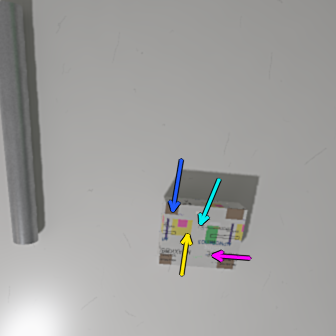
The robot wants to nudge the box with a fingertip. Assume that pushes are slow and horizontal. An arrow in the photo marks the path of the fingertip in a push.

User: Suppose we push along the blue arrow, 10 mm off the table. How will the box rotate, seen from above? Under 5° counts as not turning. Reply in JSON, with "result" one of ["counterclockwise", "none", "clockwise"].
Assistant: {"result": "counterclockwise"}

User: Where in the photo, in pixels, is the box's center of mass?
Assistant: (199, 232)

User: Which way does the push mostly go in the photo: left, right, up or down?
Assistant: down

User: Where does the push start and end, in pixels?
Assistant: From (181, 160) to (172, 210)
